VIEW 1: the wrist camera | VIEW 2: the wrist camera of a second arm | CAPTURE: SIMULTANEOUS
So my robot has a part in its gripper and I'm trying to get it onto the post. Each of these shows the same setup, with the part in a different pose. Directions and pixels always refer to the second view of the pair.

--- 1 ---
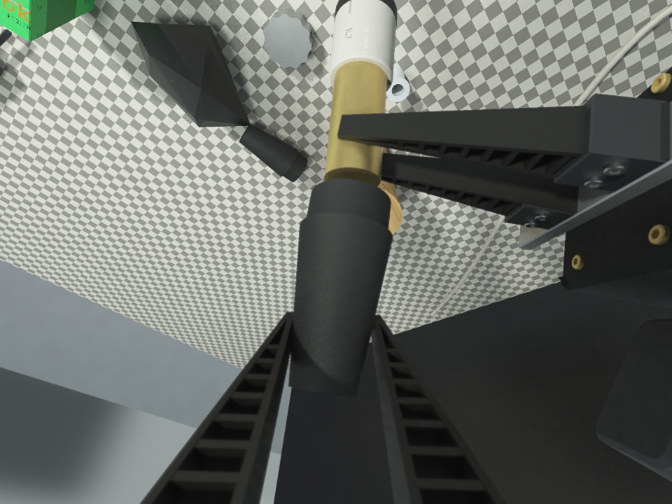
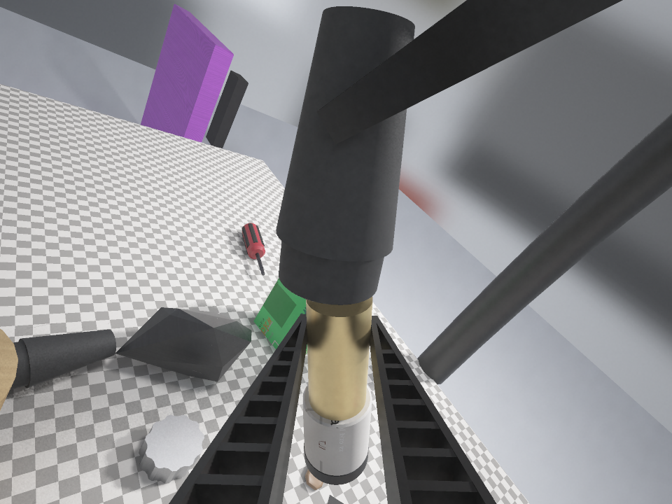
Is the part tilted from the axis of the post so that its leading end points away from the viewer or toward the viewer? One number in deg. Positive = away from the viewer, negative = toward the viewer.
-3

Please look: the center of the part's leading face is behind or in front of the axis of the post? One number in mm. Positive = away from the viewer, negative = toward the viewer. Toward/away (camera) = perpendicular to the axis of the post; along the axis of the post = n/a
0.2

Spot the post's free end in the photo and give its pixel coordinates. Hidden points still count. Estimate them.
[339, 297]

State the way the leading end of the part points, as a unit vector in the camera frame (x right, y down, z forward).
[-0.15, 0.91, 0.39]

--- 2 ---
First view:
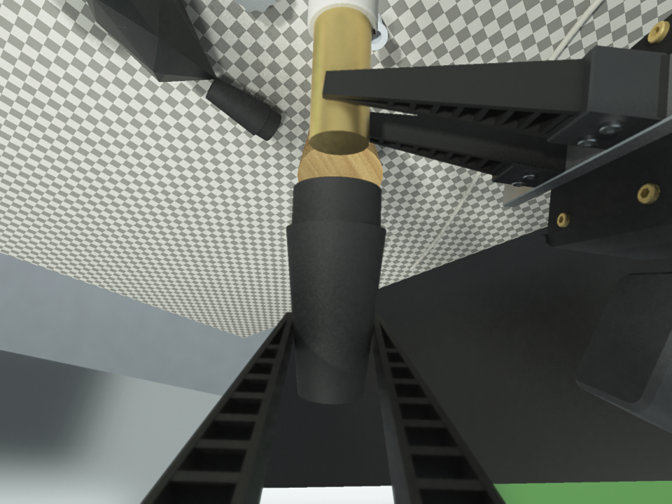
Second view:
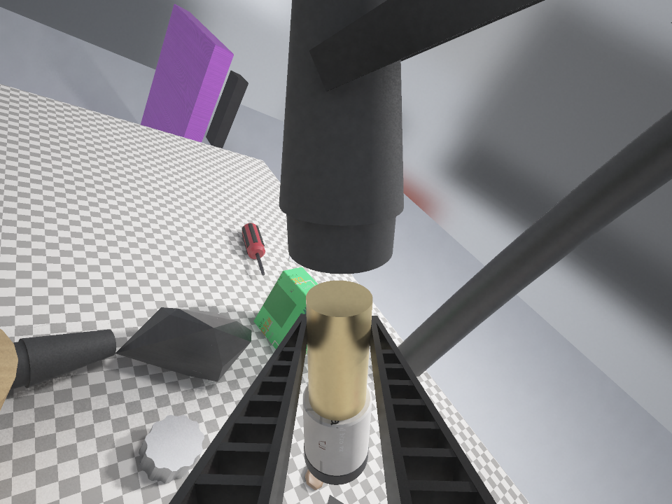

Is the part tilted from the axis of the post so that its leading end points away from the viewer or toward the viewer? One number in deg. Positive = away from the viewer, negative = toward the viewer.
0

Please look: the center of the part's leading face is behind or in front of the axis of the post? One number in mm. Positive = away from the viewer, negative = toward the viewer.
0.0

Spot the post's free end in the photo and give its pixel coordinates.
[339, 297]

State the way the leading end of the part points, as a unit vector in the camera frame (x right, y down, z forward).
[-0.01, 0.90, 0.43]

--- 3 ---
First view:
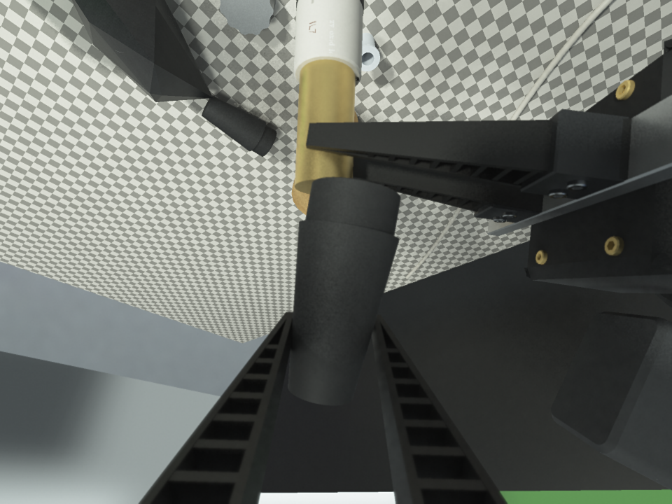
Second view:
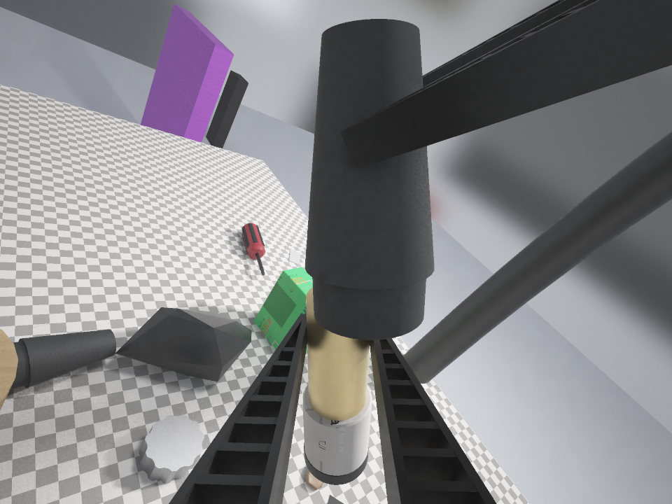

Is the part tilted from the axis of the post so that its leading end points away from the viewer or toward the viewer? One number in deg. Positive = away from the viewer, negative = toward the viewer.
-8

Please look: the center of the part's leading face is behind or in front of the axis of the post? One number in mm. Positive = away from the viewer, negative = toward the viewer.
-10.1

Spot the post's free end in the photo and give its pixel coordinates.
[339, 297]

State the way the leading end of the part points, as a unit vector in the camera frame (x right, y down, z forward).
[0.02, 0.96, 0.29]

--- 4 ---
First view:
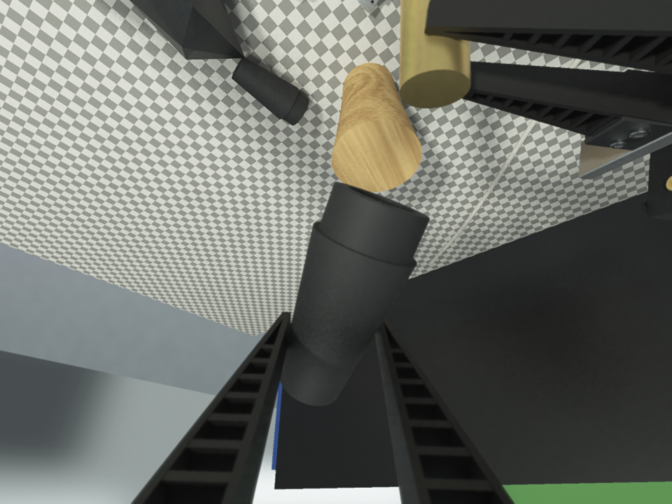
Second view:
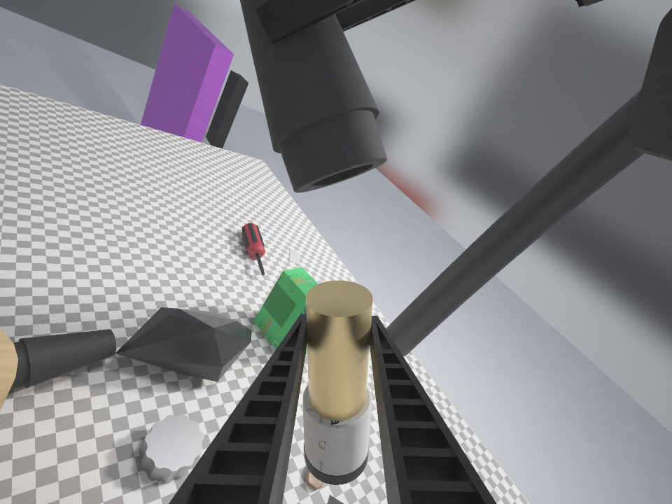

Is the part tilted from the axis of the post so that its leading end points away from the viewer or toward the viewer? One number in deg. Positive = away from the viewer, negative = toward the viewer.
-20

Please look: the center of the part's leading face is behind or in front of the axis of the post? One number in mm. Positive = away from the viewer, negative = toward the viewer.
13.5

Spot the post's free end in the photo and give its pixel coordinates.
[339, 297]

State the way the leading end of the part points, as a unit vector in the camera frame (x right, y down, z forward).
[0.32, 0.94, 0.09]

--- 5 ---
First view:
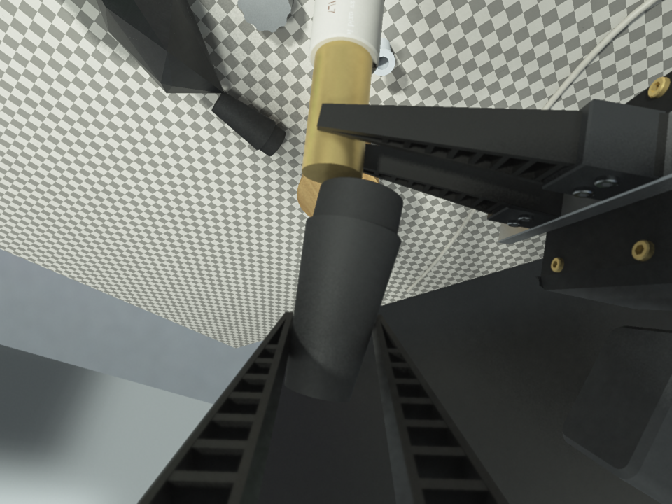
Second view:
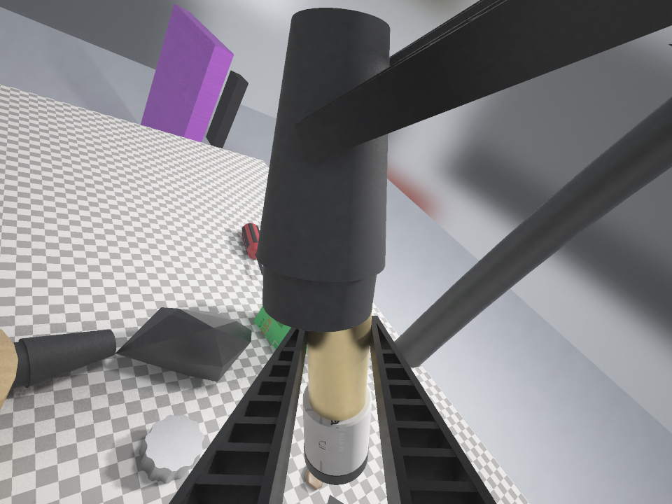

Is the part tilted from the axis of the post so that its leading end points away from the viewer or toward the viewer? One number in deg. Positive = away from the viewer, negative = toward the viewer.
-7

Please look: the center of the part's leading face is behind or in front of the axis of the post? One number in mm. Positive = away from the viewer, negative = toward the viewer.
-9.5

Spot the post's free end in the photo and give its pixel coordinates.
[339, 297]

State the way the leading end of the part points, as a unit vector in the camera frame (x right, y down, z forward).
[-0.09, 0.95, 0.31]

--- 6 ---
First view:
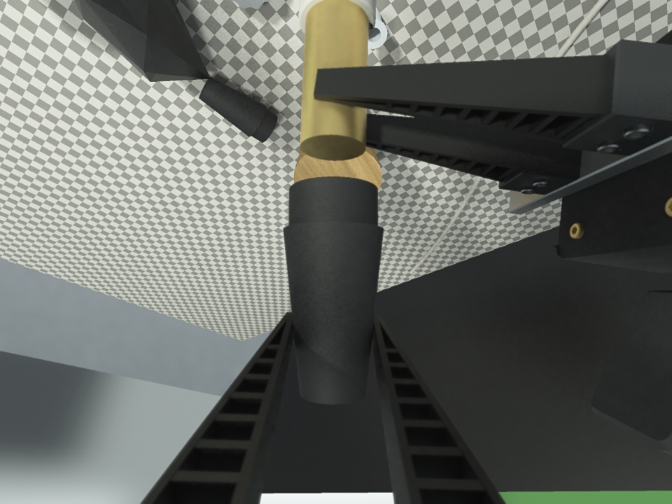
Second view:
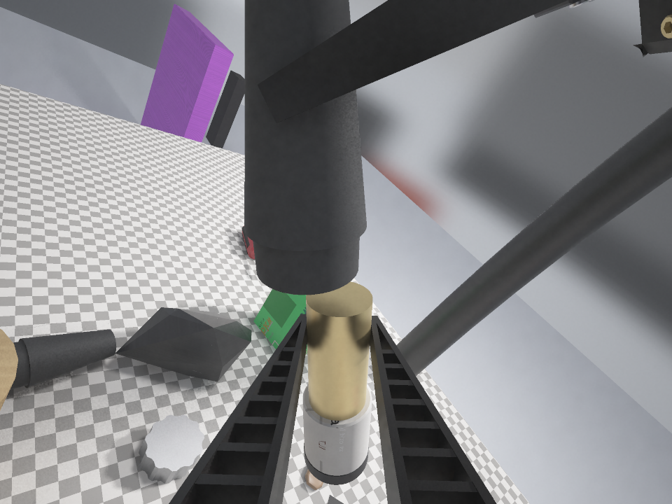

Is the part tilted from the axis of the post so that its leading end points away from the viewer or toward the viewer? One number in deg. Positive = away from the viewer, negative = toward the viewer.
2

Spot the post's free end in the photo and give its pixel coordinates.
[339, 297]

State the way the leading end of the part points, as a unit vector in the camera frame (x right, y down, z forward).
[0.00, 0.89, 0.46]
